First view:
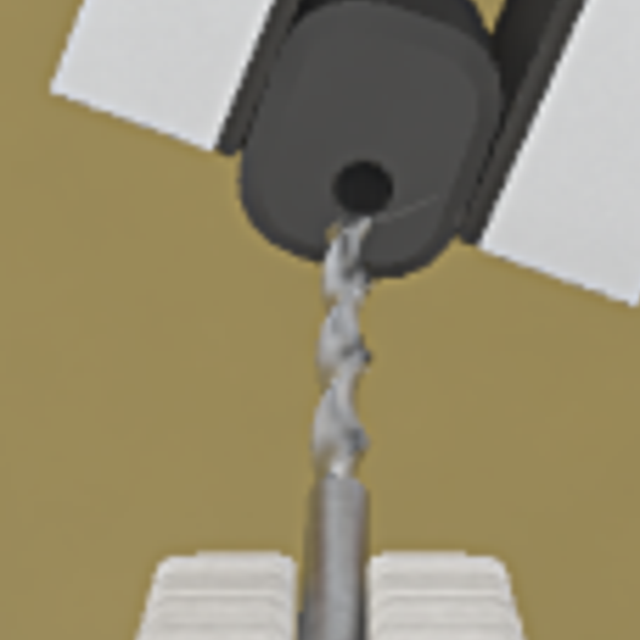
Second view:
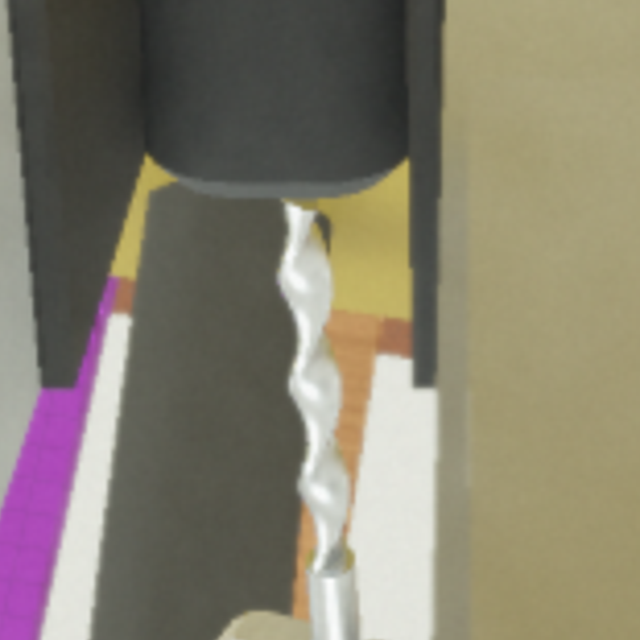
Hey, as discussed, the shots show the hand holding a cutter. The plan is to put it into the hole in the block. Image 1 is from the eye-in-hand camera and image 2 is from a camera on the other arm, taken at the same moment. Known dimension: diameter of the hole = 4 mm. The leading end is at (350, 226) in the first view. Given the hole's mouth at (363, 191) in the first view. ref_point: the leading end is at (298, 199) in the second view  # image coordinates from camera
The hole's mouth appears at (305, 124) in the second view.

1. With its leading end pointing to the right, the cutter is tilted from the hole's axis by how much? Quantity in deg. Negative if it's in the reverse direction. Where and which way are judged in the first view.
2
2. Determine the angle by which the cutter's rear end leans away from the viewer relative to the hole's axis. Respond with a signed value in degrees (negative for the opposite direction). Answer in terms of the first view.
10
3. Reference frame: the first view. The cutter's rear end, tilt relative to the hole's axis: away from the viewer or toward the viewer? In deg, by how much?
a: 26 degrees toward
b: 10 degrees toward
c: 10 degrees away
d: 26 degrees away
c
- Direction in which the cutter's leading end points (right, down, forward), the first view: [0.02, -0.36, 0.93]
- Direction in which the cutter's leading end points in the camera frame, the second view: [-0.04, -0.89, -0.45]
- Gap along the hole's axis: 5.5 mm
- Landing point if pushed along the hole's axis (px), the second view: (296, 118)
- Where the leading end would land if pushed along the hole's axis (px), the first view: (350, 200)
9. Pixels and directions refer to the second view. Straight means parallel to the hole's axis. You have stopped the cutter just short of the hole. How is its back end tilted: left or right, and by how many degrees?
Right, 3°
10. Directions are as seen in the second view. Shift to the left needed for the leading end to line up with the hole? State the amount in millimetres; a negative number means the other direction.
-0.6
